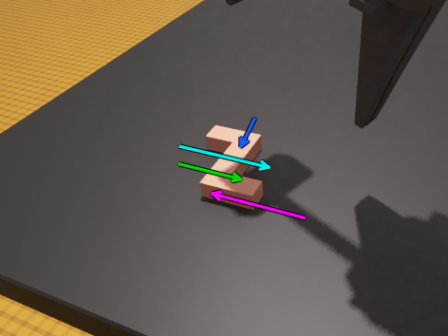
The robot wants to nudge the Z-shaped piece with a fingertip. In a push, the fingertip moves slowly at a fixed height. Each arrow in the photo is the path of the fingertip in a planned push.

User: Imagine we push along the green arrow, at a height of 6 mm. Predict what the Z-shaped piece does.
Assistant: It slides, and turns counterclockwise by about 30° (seen from above).
